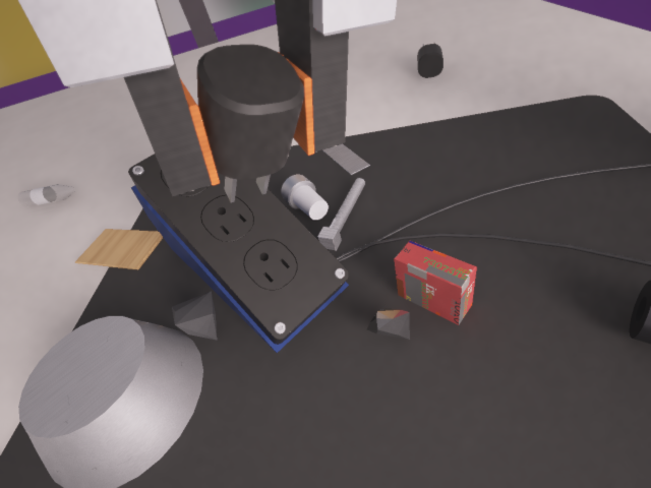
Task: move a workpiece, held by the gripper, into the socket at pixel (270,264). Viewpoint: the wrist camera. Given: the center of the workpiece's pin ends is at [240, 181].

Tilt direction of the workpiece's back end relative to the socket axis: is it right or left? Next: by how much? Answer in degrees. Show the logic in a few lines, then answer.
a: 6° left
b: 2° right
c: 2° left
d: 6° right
Tip at [240, 181]
30 mm back along its center line: [247, 123]
If it were straight, that would be at [236, 130]
The difference has a component of 10.7 px right
At about 3.28 px/mm, that's 10.7 / 3.28 = 3.3 mm
Its back end leans asin(3.3 / 30) = 6° that way, so its tip points left
So: d

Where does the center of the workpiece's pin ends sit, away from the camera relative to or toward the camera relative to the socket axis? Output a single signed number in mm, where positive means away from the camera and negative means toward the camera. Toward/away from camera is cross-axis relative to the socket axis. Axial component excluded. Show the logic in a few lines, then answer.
Tip at [240, 181], socket at [270, 264]
Gap along the axis ≈ 80.1 mm
Pushed straight in, it lands at [245, 255]
Its miss has a component of 8.8 px away from the camera
Scale that way ≈ 1.61 px/mm
Offset = 8.8 / 1.61 = 5.5 mm
So: 5.5

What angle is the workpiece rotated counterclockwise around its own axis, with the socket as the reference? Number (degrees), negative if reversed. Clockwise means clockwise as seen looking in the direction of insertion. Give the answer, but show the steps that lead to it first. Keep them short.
Across its tip, its midline runs from [222, 185] to [257, 177]
Matched to the socket, that would run from [225, 190] to [254, 173]
So it's rolled about 18° clockwise
So: -18

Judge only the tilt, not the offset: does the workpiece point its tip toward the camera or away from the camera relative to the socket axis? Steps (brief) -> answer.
Tip at [240, 181]
30 mm back along its center line: [247, 123]
If it were straight, that would be at [236, 130]
The difference has a component of 8.6 px away from the camera
At about 2.57 px/mm, that's 8.6 / 2.57 = 3.3 mm
Its back end leans asin(3.3 / 30) = 6° that way, so its tip points toward the camera
So: Toward

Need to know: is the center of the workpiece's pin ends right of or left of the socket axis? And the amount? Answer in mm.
Left, 14.4 mm

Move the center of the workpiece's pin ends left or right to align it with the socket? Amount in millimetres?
Right, 14.4 mm
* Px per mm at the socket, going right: 1.7
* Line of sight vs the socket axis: 19°
